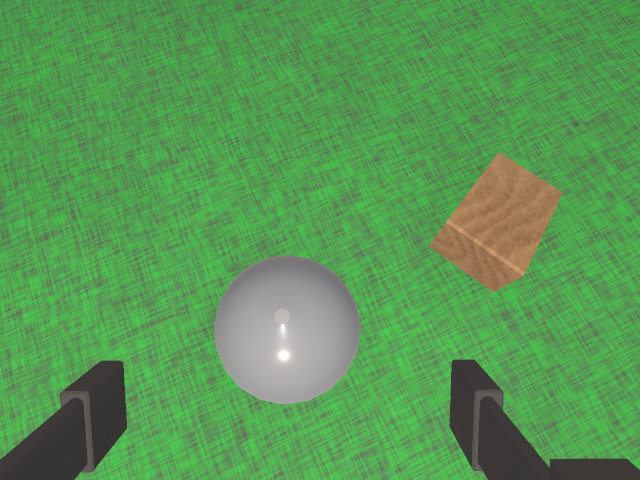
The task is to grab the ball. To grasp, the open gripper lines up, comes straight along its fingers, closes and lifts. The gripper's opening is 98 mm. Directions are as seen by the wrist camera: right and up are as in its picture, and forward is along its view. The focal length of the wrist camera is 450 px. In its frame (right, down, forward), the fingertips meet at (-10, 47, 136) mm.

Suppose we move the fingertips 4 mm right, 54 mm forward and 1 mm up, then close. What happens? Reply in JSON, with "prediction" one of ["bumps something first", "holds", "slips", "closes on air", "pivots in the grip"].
{"prediction": "holds"}

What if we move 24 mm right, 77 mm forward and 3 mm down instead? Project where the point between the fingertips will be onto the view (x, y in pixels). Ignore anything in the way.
(350, 345)

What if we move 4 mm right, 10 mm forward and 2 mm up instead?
(301, 378)

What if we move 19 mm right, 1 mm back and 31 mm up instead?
(351, 293)

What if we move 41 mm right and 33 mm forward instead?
(404, 364)

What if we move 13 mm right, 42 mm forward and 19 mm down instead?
(327, 406)

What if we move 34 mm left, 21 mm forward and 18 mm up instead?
(194, 322)
